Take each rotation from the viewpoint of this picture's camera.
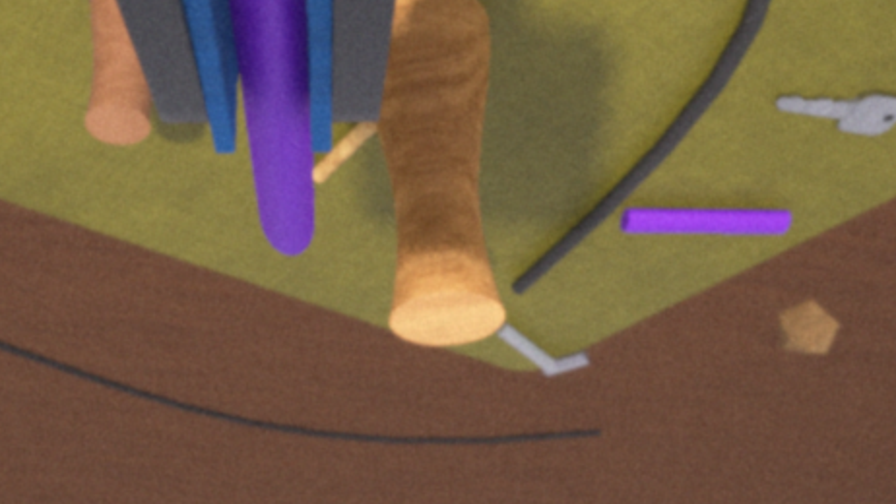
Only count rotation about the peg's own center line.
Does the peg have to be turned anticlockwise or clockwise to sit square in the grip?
clockwise
